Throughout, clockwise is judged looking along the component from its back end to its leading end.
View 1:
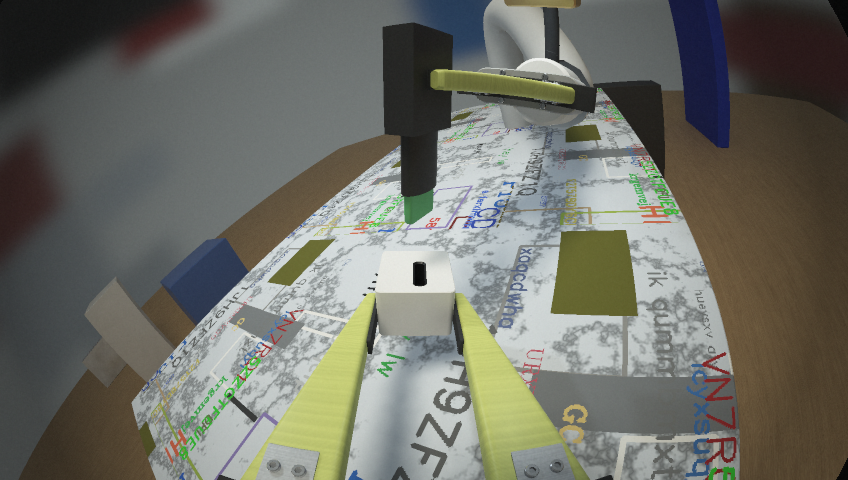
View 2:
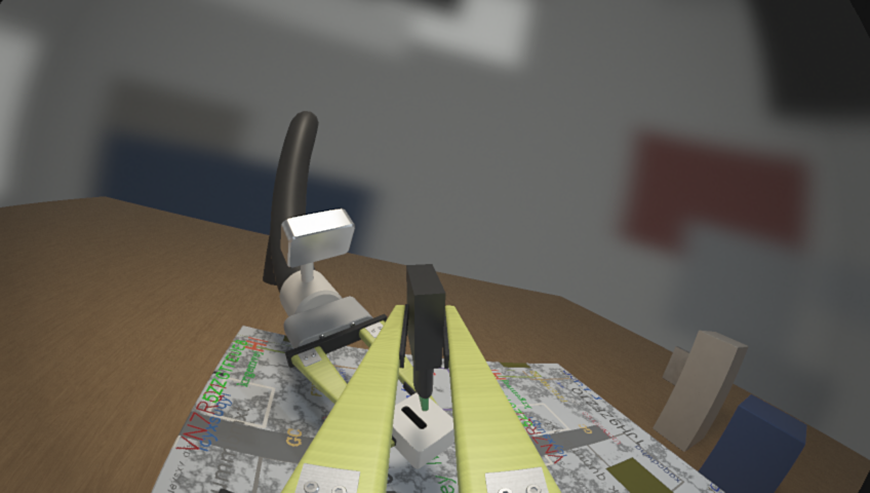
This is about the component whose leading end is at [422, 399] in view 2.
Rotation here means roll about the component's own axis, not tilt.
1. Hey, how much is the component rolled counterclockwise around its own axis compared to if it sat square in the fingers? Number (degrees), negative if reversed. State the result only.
10
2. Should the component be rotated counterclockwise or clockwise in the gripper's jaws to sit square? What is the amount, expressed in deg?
10° clockwise
